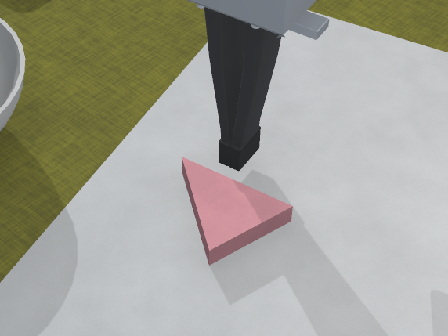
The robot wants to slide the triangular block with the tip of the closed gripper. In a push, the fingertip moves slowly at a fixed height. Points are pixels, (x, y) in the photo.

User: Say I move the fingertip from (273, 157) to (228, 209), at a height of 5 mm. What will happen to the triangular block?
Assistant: It slides along with almost no turn.
